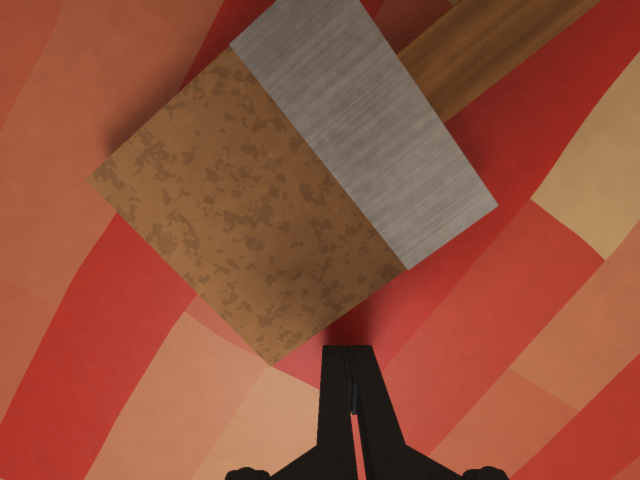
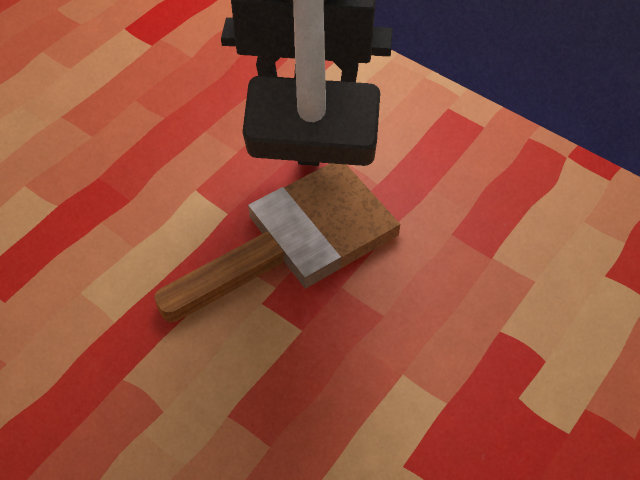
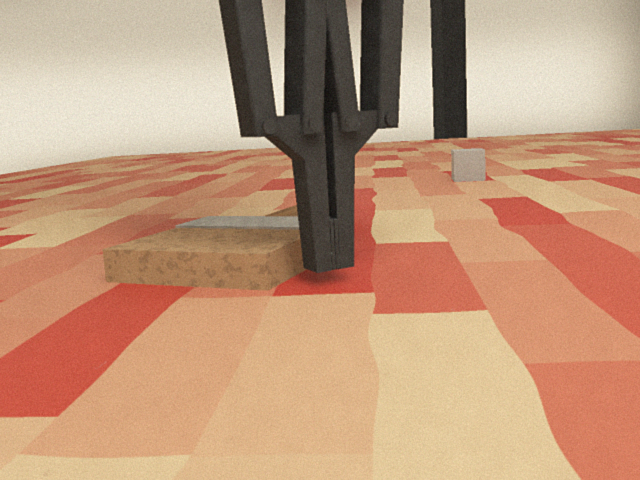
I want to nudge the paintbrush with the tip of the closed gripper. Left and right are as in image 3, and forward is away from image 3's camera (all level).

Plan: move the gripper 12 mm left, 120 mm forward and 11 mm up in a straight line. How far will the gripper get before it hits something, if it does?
About 15 mm
